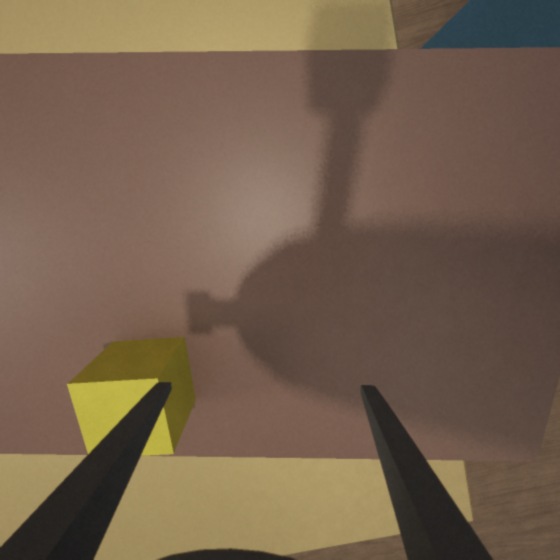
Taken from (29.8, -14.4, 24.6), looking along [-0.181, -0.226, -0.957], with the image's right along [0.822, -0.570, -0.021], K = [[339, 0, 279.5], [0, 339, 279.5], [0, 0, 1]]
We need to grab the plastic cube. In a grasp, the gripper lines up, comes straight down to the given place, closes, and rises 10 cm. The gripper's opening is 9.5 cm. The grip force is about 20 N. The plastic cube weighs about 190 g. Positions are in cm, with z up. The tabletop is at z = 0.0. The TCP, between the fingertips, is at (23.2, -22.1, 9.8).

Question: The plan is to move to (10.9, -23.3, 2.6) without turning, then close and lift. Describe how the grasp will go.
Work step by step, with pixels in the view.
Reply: Open fingertips: (91, 417) and (212, 419)
Their height above the table: 2.6 cm
Way in: clear.
The fingers overlap it by 3.4 cm from their tips.
Width at the pads: 5.9 cm
Once gripped, the pads press on it head-on.
Weight: about 190 g
Center of mass: (140, 393), 2.9 cm horizontally from the middle of where it's gripped
The pads can hold that.
Answer: It's held firmly, and lifts cleanly.

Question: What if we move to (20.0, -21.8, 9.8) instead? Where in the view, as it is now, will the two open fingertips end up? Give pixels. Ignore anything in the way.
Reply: (120, 409) and (303, 412)

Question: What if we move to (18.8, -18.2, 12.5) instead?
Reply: (15, 405) and (237, 409)
